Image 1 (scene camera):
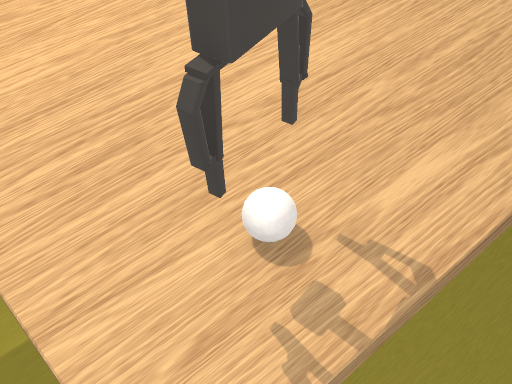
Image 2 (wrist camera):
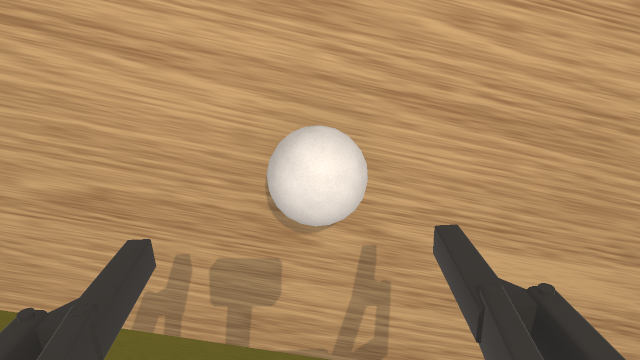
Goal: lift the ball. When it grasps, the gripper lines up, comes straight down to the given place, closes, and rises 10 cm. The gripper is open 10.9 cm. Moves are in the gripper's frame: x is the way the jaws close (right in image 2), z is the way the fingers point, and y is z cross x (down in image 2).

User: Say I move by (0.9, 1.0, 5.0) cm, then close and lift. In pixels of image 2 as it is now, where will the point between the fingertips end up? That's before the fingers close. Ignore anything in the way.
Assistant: (315, 210)

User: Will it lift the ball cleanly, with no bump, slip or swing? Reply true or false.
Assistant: false
